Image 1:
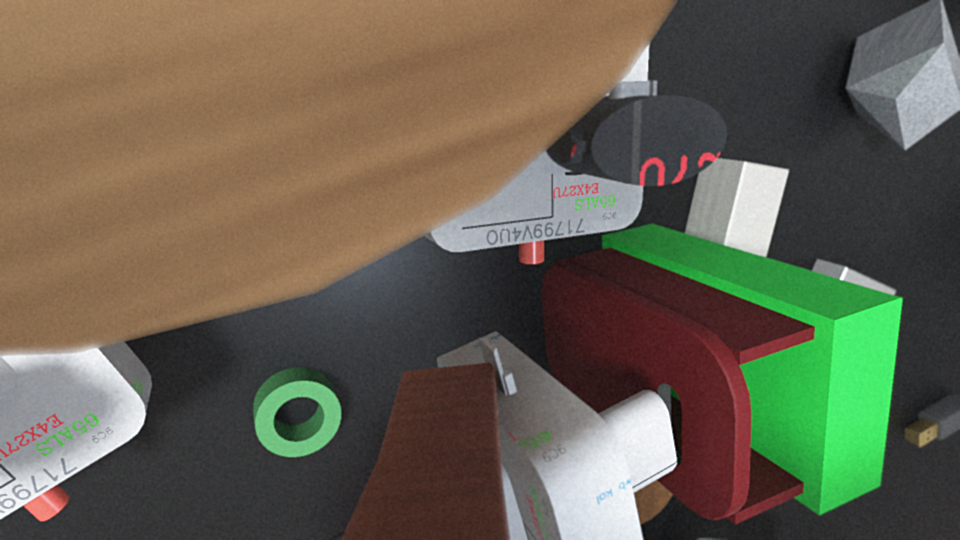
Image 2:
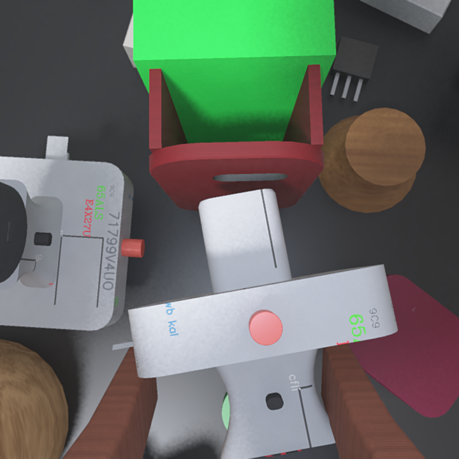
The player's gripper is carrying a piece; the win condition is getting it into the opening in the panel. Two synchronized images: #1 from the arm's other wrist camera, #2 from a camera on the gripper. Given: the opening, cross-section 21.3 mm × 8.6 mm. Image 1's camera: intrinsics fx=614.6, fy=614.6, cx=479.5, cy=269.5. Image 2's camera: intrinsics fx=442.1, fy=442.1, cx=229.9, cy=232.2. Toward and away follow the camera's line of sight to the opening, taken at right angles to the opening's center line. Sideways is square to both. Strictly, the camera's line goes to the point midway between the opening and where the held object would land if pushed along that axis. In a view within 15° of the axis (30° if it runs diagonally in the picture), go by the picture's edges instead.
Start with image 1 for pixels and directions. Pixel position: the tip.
(660, 428)
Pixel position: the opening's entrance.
(669, 424)
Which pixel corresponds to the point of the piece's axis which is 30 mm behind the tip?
(545, 492)
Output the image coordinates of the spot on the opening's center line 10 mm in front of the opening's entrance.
(634, 438)
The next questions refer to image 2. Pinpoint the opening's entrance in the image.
(250, 177)
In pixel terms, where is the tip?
(236, 196)
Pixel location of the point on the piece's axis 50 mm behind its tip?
(270, 386)
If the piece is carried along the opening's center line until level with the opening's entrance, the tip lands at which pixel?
(235, 173)
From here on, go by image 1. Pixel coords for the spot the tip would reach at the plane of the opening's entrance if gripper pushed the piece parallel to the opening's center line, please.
(683, 420)
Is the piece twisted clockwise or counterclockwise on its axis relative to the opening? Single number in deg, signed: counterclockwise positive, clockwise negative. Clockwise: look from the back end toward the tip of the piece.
0
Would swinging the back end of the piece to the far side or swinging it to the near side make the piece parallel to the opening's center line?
Near side
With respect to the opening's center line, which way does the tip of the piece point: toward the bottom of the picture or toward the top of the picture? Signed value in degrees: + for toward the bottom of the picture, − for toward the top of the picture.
-7
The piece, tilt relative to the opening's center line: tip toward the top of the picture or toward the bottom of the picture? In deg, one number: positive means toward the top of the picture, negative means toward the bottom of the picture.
7
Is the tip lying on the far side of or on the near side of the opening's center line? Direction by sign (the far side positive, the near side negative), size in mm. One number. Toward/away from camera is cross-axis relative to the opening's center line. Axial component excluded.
-6.4
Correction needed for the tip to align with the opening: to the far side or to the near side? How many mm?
Far side, 6.4 mm
